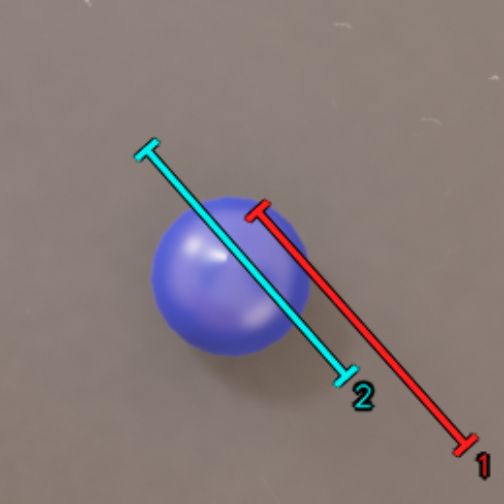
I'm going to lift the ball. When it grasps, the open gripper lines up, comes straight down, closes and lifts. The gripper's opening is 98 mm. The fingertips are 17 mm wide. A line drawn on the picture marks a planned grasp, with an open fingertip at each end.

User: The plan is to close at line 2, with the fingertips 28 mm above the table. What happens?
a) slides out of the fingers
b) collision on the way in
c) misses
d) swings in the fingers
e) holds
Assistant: e
